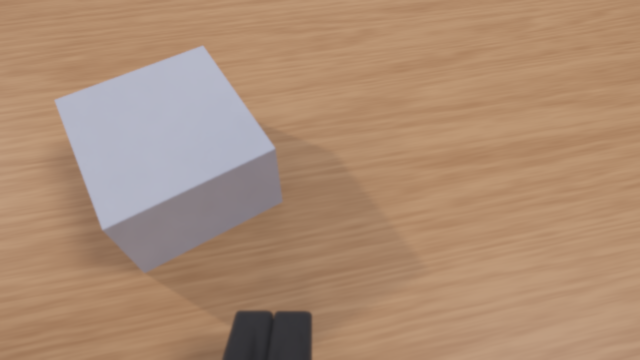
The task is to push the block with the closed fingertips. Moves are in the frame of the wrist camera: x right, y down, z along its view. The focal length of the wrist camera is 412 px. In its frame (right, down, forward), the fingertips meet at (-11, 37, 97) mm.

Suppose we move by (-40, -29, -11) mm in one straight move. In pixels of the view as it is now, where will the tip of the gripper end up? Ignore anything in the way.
(81, 216)

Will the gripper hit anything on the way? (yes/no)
no

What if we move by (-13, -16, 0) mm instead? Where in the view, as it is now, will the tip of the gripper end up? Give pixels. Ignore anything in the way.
(219, 268)
